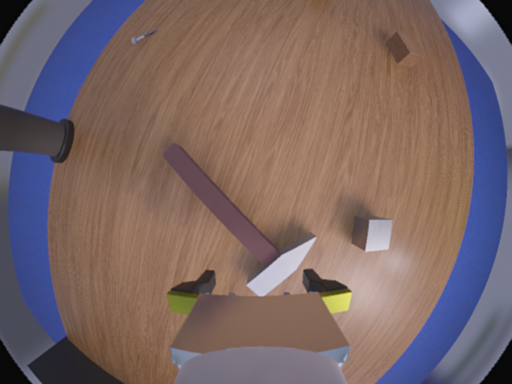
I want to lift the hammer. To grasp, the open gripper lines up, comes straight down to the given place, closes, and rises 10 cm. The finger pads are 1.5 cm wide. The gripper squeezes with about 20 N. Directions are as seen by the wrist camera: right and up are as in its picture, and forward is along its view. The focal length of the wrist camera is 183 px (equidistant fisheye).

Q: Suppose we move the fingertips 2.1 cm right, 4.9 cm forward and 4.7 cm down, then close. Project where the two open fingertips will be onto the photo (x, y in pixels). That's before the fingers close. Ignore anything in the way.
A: (243, 293) and (306, 291)

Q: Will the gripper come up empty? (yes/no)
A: yes

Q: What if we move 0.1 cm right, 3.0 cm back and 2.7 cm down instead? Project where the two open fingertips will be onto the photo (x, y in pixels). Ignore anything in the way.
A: (212, 320) and (309, 319)

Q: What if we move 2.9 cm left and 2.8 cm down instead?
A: (189, 299) and (269, 303)

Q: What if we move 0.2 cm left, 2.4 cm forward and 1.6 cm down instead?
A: (219, 281) and (294, 280)

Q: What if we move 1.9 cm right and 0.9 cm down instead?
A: (236, 286) and (321, 282)
